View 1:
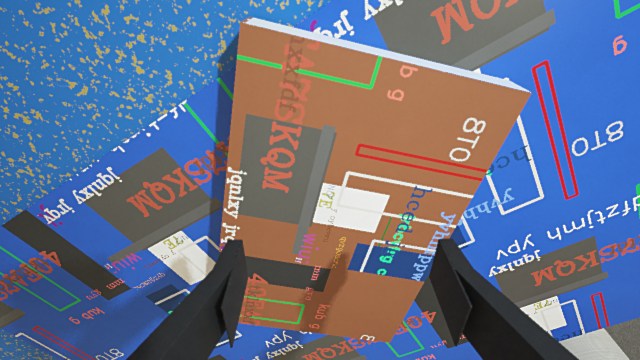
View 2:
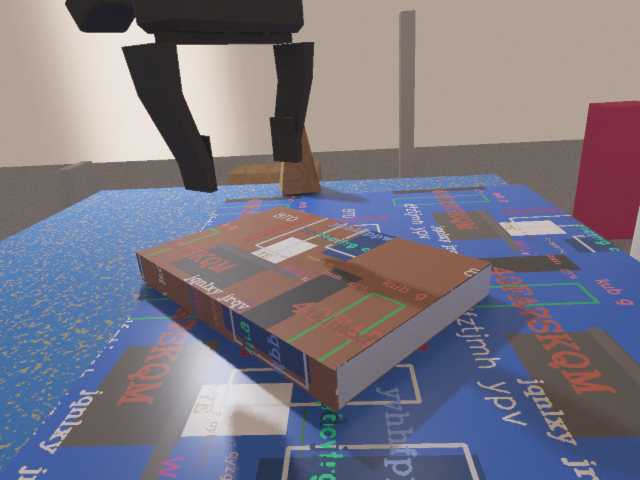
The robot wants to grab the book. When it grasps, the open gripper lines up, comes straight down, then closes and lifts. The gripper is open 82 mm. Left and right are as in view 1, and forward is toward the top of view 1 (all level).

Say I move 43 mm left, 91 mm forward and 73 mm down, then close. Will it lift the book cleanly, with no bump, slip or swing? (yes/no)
no

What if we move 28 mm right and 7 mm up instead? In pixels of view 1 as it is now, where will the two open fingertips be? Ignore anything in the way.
(309, 270) and (504, 269)

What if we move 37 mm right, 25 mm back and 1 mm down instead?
(330, 294) and (501, 293)

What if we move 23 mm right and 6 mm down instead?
(299, 248) and (479, 247)

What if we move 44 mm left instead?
(144, 259) and (333, 259)
